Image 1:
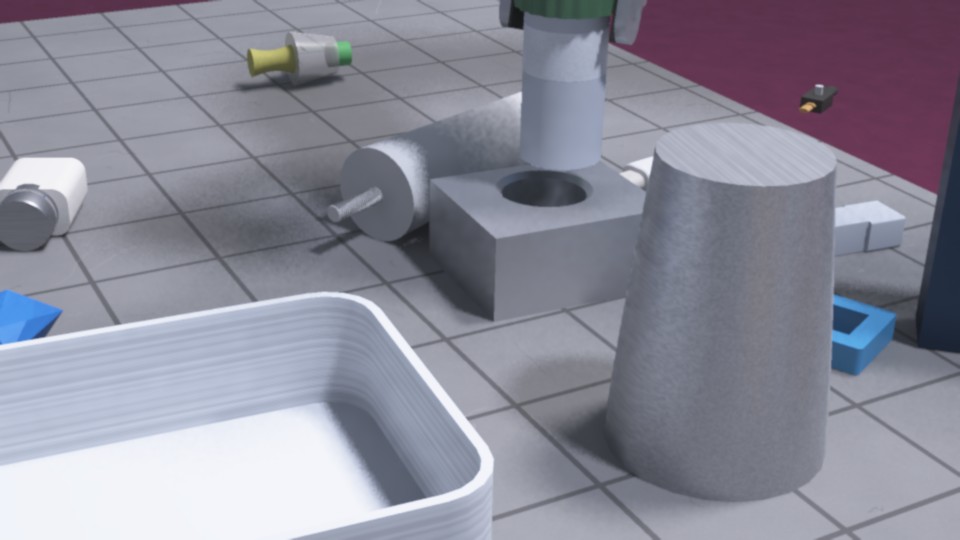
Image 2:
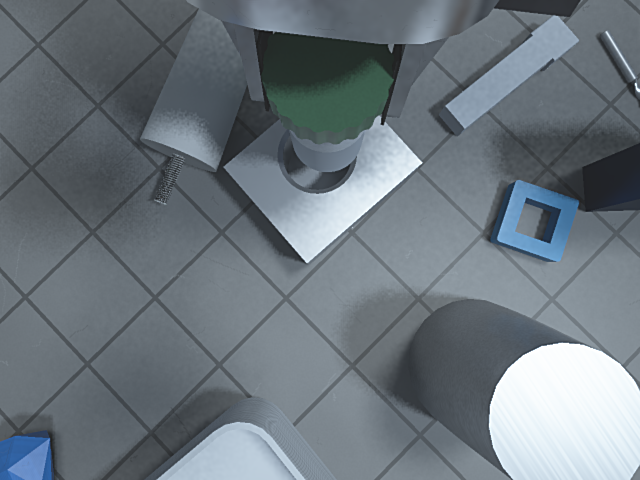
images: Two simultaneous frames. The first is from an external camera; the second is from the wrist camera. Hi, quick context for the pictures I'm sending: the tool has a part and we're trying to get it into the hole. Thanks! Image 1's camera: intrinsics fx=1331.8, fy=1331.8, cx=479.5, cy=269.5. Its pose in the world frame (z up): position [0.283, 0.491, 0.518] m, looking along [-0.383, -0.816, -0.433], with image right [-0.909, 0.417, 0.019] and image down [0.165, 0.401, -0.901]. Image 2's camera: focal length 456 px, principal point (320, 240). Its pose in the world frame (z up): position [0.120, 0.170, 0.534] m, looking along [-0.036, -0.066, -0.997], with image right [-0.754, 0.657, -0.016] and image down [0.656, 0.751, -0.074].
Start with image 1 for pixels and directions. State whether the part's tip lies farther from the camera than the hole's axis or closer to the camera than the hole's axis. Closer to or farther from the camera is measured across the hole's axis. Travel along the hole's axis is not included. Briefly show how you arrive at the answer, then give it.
Image 1: tip at (560, 157), hole at (544, 188)
Image 2: tip at (327, 138), hole at (317, 154)
Let g be the gap along the axis, d the offset away from image 1's camera, and s the offset to the right in image 1
s ≈ 4.7 mm
In image 1 it looks 10.2 mm out along the axis: 0.93 g + 0.38 d = 10.2
In image 2 it looks 5.7 mm out along the axis: 0.26 g + 0.96 d + 0.13 s = 5.7
Solving: g = 9.9 mm, d = 2.6 mm
Answer: farther
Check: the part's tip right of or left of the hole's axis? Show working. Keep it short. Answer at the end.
Tip at (560, 157), hole at (544, 188)
Gap along the axis ≈ 9.9 mm
Pushed straight in, it lands at (558, 185)
Its miss has a component of 14.3 px right
Scale that way ≈ 3.04 px/mm
Offset = 14.3 / 3.04 = 4.7 mm
Answer: right
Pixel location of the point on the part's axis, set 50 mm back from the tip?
(567, 7)
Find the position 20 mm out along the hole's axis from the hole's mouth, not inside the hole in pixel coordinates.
(546, 130)
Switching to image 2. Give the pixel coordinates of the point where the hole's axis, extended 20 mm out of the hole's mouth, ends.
(315, 140)
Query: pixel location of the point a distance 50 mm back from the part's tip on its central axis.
(327, 85)
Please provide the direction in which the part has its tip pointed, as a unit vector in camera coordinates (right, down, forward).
[0.01, 0.06, 1.00]
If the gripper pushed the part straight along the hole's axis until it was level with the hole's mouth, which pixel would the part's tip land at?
(327, 145)
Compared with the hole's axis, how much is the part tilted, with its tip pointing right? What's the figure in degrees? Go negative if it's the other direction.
0
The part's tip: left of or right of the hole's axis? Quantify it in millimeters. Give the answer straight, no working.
right, 4.2 mm
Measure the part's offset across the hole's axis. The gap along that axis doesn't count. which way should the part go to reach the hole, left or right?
left
